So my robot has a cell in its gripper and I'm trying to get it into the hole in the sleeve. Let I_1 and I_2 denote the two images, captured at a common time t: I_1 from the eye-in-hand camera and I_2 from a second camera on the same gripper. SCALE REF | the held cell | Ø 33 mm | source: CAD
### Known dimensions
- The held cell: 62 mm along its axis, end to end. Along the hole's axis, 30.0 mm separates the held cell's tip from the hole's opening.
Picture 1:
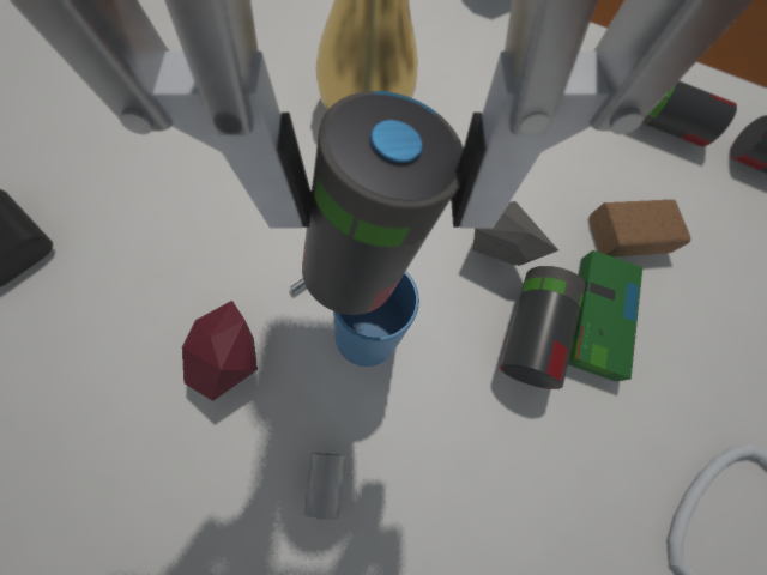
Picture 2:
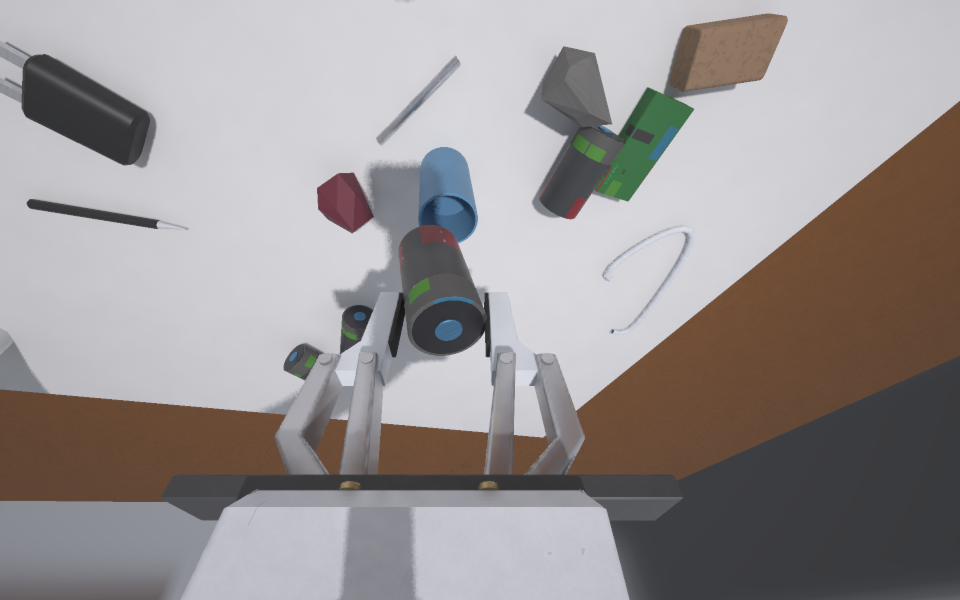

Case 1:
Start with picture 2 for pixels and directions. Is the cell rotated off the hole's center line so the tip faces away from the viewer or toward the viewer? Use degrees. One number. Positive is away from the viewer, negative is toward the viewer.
5.9

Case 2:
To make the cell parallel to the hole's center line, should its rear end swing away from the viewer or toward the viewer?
away

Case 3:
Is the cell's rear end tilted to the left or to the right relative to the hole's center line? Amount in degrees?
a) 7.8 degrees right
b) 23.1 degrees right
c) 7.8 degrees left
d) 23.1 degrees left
a

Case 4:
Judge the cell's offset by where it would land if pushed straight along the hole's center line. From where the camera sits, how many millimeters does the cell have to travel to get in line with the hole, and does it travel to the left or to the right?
11.7 mm, to the right
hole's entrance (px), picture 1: [376, 297]
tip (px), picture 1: [349, 270]
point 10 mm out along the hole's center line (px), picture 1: [378, 290]
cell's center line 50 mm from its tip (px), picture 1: [383, 177]
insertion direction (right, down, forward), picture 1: [-0.09, 0.36, 0.93]
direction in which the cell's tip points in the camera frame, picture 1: [-0.23, 0.43, 0.87]
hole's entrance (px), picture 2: [448, 220]
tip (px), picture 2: [429, 252]
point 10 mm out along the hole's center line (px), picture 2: [449, 230]
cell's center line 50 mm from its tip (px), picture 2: [444, 311]
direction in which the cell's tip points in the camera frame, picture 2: [-0.23, -0.61, 0.76]
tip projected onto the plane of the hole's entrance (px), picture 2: [429, 222]
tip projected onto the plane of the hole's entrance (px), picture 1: [348, 297]

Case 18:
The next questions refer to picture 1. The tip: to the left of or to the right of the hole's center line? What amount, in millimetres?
left, 11.6 mm

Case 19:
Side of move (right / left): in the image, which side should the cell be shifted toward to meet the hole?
Right
